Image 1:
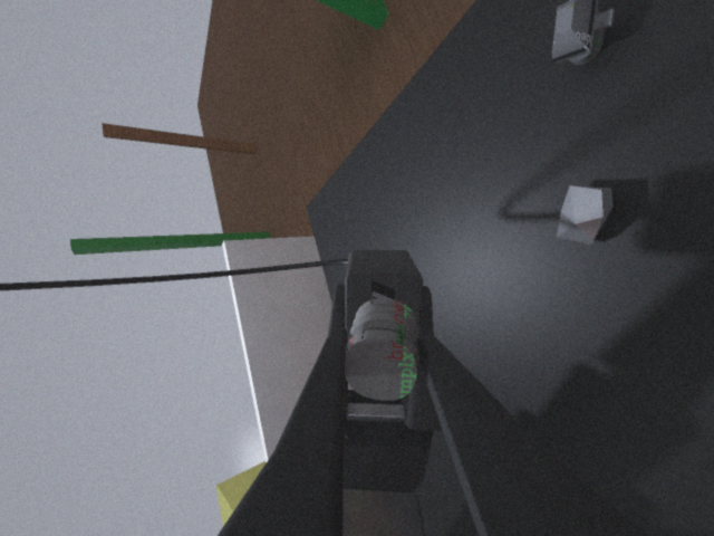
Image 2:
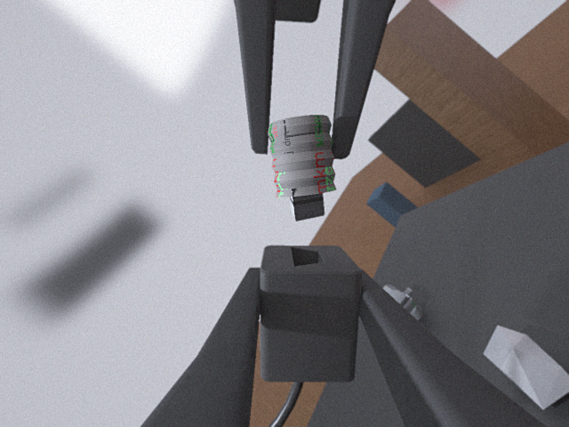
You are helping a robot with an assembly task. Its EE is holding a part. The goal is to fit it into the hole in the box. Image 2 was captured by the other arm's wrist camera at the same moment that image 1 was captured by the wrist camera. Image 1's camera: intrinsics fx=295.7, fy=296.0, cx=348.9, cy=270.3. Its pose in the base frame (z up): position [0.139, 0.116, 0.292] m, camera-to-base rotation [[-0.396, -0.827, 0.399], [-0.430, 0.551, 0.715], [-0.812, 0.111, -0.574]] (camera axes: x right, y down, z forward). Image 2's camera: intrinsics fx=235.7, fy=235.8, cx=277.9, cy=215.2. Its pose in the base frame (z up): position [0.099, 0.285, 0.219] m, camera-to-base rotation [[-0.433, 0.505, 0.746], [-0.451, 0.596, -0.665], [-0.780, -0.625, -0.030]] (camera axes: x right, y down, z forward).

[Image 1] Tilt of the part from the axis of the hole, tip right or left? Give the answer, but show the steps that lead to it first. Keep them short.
Tip at [386, 316]
30 mm back along its center line: [381, 357]
If it were straight, that would be at [392, 357]
The difference has a component of 11.2 px left
At about 2.92 px/mm, that's 11.2 / 2.92 = 3.8 mm
Its rear end leans asin(3.8 / 30) = 7° that way, so its tip points right
Answer: right

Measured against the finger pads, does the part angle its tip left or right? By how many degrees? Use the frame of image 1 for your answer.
right, 11°

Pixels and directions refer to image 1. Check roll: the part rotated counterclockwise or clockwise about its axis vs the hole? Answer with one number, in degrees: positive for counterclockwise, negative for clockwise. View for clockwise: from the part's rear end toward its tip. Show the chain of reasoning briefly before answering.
Across its tip, its midline runs from [373, 315] to [399, 317]
Matched to the hole, that would run from [373, 315] to [399, 317]
So it's rolled about 0°
Answer: 0
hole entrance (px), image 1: [383, 303]
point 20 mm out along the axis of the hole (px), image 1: [386, 323]
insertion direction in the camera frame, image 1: [0.04, -0.32, 0.95]
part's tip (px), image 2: [307, 214]
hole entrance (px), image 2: [306, 255]
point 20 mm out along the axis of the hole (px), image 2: [308, 209]
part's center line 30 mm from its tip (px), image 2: [300, 141]
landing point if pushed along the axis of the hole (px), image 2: [306, 254]
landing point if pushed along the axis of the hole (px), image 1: [383, 300]
